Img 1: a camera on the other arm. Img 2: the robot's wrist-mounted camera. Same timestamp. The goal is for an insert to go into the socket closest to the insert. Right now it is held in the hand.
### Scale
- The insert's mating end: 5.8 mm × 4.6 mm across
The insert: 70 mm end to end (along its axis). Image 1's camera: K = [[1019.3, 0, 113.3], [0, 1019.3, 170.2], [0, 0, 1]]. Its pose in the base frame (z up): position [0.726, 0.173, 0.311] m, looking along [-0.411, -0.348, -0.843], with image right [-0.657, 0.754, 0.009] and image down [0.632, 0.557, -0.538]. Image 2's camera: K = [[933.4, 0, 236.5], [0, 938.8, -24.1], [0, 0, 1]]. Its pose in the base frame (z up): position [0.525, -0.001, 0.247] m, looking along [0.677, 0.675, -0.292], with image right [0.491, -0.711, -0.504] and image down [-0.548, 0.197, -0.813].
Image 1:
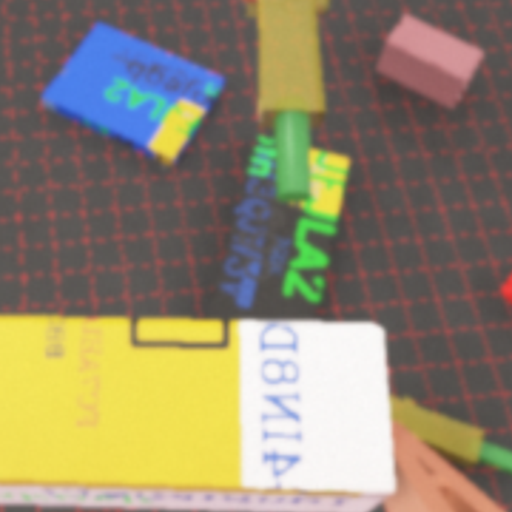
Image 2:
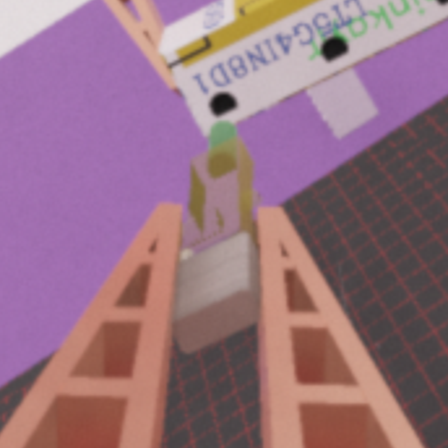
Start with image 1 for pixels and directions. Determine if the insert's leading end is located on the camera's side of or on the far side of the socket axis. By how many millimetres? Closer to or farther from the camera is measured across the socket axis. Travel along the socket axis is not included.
2.9 mm to the camera's side
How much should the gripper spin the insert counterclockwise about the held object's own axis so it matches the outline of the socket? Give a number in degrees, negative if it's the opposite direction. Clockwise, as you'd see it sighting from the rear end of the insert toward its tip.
0
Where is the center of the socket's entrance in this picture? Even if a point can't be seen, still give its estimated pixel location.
(310, 356)
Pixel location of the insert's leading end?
(294, 198)
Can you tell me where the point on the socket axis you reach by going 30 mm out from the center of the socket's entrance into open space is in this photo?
(302, 184)
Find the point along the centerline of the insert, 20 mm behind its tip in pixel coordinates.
(290, 94)
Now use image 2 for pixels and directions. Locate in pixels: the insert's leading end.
(223, 132)
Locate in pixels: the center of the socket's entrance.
(223, 105)
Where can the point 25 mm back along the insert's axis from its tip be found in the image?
(221, 182)
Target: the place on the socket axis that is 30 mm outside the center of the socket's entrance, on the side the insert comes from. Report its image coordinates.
(221, 154)
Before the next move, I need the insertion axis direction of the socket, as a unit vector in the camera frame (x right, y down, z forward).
[0.00, -0.20, 0.98]
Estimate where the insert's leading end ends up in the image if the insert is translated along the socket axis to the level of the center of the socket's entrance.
(224, 92)
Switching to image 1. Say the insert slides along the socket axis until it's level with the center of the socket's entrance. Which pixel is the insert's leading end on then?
(301, 351)
